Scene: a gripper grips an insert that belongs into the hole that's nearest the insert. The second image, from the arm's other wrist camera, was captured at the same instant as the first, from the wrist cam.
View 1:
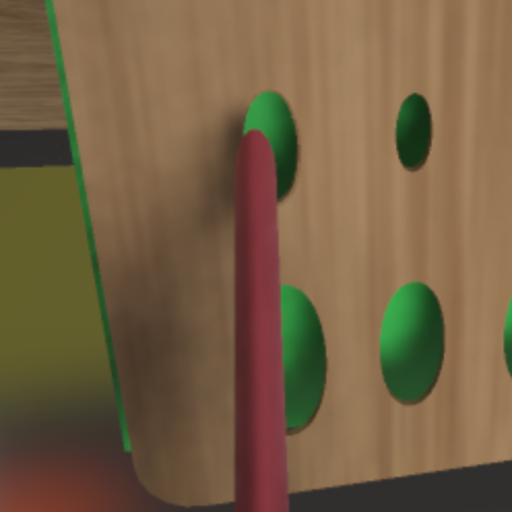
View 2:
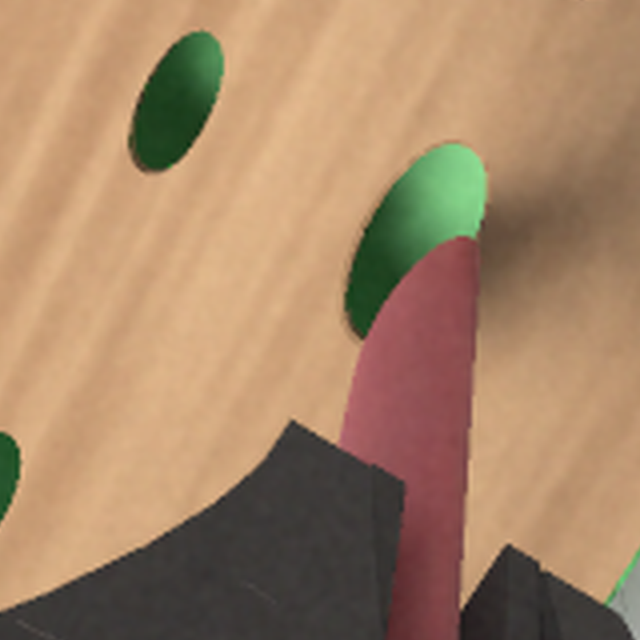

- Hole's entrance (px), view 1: (271, 150)
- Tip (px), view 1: (255, 177)
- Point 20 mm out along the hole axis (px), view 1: (291, 210)
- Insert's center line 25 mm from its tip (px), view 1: (257, 284)
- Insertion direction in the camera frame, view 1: [-0.17, -0.61, 0.77]
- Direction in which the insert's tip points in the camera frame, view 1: [-0.04, -0.73, 0.68]
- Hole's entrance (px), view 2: (413, 247)
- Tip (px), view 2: (415, 326)
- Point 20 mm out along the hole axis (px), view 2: (356, 316)
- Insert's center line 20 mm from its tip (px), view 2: (406, 392)
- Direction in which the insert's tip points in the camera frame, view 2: [0.00, -0.33, 0.94]
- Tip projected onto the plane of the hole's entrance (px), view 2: (445, 287)
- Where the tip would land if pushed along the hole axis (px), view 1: (245, 144)
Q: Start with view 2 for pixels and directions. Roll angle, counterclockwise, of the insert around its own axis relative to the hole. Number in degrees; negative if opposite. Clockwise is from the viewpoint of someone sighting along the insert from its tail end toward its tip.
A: -3
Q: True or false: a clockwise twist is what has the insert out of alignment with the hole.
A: True
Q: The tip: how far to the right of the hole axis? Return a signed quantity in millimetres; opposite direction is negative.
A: 2.8
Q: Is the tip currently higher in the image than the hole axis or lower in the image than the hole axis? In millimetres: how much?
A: Lower, 3.4 mm
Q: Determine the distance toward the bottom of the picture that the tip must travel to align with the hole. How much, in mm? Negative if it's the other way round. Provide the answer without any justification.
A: -3.4
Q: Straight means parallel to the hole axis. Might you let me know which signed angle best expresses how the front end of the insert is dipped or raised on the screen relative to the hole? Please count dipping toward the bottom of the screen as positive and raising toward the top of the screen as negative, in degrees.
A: +3°
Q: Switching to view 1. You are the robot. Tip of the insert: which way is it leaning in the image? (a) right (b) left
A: a
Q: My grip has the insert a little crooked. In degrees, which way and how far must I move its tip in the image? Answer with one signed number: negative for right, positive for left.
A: 9°
